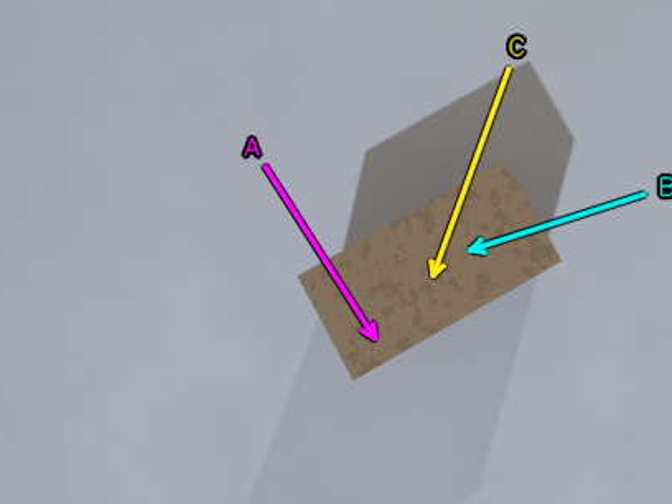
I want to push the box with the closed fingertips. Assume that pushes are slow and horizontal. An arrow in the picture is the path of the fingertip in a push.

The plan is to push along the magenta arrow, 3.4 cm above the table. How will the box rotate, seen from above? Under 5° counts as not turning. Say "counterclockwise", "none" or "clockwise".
counterclockwise
